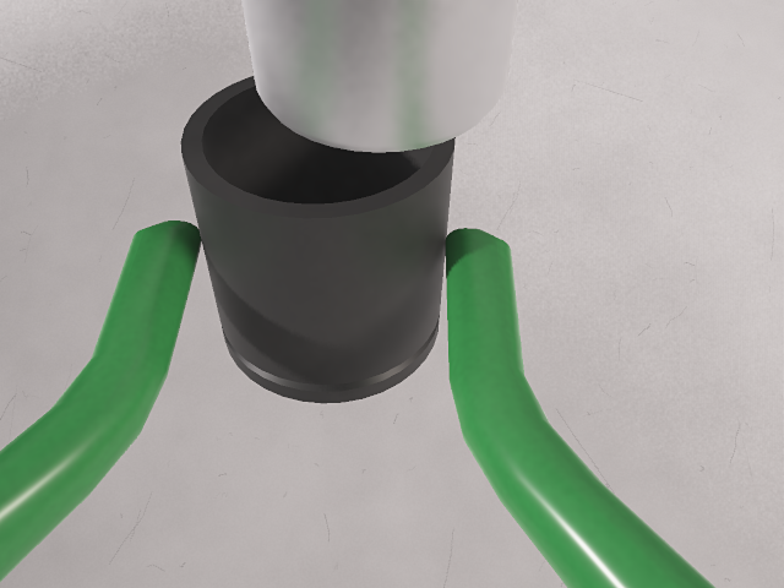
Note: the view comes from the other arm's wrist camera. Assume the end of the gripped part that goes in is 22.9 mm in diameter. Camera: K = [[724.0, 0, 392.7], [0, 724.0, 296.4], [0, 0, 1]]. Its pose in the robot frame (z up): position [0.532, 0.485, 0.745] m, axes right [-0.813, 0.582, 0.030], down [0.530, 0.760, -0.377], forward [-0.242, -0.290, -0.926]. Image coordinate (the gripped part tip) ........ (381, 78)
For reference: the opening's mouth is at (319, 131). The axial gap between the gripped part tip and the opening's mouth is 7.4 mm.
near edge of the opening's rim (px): (318, 203)
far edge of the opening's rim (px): (320, 73)
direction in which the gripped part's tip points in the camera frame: [0.00, 0.66, 0.75]
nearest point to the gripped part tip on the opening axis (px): (315, 63)
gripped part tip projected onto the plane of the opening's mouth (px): (381, 147)
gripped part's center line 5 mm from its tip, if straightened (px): (381, 26)
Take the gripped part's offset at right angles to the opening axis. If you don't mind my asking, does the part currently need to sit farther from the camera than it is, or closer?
farther
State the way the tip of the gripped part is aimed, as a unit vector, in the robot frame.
[0.16, 0.28, -0.95]
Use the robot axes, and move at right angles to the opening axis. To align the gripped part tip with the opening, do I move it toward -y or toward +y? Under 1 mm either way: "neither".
-y
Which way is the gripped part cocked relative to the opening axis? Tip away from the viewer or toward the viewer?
away
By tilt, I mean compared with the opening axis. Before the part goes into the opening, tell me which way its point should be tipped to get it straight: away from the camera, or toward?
Toward
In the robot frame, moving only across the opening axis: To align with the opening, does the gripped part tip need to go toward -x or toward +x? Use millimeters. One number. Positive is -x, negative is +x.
-3.6
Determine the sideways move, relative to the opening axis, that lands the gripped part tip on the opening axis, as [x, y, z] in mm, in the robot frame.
[3.6, -5.7, -1.1]
